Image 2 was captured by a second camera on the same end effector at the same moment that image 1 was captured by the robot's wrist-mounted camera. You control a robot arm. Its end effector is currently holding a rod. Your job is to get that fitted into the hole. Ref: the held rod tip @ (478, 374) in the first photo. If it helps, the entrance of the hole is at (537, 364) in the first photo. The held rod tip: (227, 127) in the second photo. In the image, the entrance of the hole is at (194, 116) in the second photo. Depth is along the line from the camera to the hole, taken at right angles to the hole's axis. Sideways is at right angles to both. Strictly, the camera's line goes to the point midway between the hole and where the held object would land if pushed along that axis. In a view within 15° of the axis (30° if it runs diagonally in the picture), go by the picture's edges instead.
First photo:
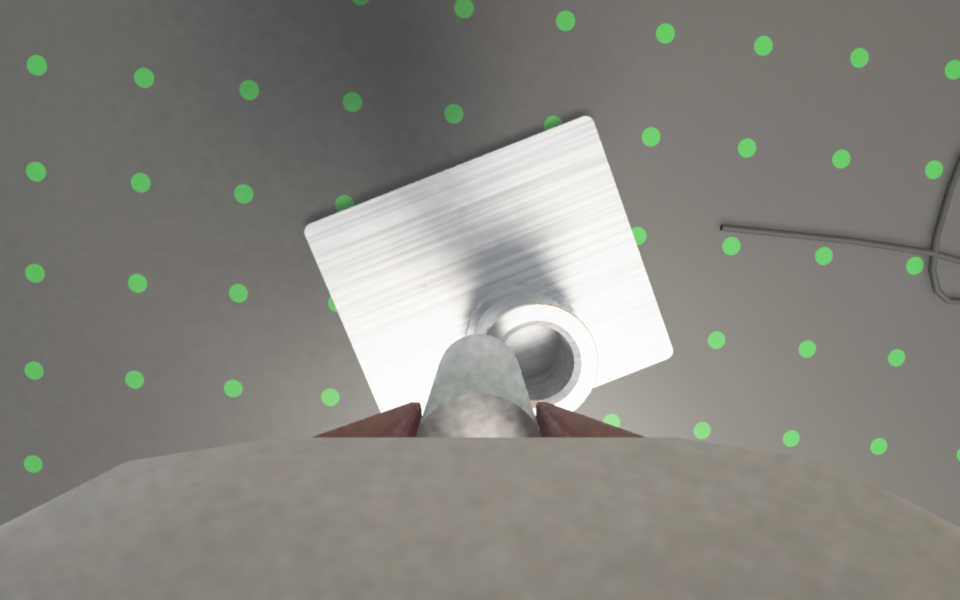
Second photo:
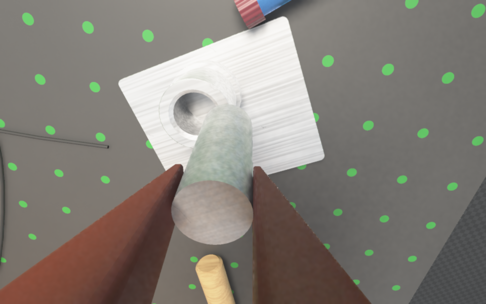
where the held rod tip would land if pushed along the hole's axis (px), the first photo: (477, 364)
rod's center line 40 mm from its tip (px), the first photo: (478, 431)
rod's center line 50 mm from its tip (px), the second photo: (213, 210)
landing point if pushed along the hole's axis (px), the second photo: (230, 118)
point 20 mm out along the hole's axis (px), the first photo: (549, 386)
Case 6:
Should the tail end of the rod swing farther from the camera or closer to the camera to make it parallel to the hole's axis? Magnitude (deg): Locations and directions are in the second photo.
0°
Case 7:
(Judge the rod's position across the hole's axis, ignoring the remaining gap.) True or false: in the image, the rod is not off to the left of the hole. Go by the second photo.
True
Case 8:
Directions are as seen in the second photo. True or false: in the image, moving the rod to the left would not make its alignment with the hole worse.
True
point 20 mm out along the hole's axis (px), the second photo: (183, 134)
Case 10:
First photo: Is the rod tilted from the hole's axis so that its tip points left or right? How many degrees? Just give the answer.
right, 2°
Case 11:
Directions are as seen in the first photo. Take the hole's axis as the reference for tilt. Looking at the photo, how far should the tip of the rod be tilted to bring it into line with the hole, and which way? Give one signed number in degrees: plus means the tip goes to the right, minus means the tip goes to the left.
-2°
